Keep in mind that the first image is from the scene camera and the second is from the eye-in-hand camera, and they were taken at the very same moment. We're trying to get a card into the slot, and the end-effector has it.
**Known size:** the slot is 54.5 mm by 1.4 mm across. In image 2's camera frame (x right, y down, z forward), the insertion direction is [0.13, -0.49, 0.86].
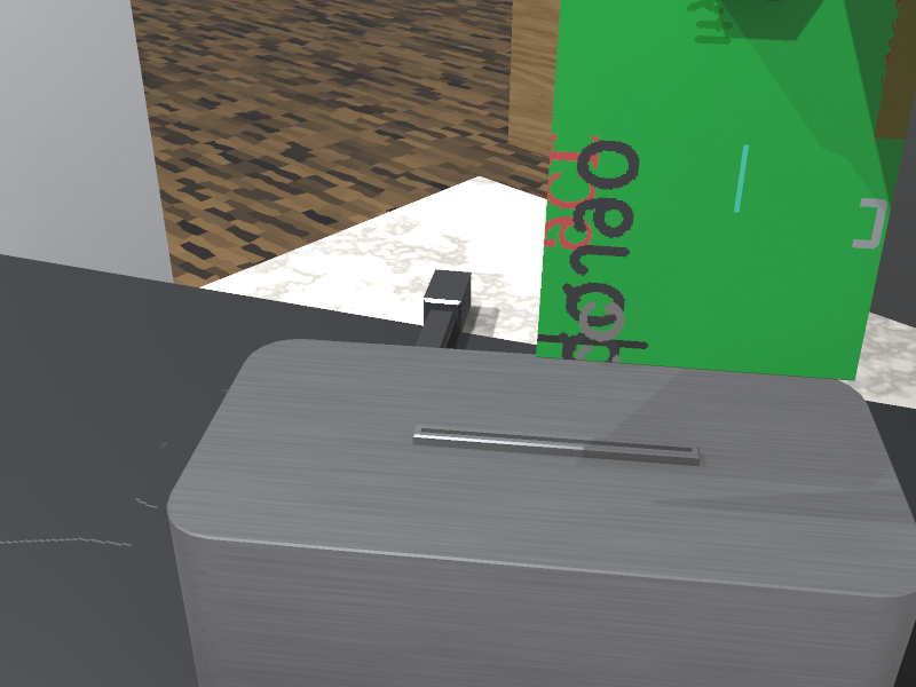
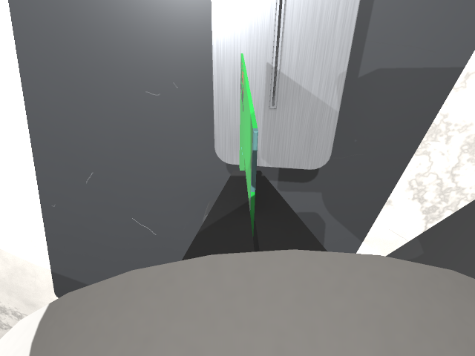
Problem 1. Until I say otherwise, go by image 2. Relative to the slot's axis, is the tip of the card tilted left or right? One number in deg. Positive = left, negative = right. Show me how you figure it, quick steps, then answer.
Tip at (241, 113)
50 mm back along its center line: (245, 165)
If it were straight, that would be at (225, 163)
The difference has a component of 19.7 px right
At about 3.01 px/mm, that's 19.7 / 3.01 = 6.5 mm
Its back end leans asin(6.5 / 50) = 7° that way, so its tip points left
=> 7
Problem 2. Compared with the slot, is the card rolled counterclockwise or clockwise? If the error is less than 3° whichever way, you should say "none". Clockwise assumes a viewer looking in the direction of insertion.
none
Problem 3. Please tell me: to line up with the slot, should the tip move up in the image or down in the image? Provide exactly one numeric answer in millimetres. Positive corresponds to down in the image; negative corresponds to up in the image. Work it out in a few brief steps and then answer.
Tip at (241, 113), slot at (276, 54)
Gap along the axis ≈ 28.3 mm
Pushed straight in, it lands at (246, 97)
Its miss has a component of 43.4 px down in the image
Scale that way ≈ 1.92 px/mm
Offset = 43.4 / 1.92 = 22.6 mm
=> -22.6
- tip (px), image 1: (692, 368)
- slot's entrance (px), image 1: (554, 439)
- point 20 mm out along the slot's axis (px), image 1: (560, 355)
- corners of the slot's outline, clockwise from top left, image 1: (426, 428), (687, 447), (687, 451), (425, 432)
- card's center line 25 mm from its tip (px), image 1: (712, 228)
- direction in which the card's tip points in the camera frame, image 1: [-0.03, 0.92, 0.40]
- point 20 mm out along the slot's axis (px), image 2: (276, 61)
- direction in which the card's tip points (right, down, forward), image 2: [0.00, -0.50, 0.86]
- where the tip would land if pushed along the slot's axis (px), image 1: (673, 496)
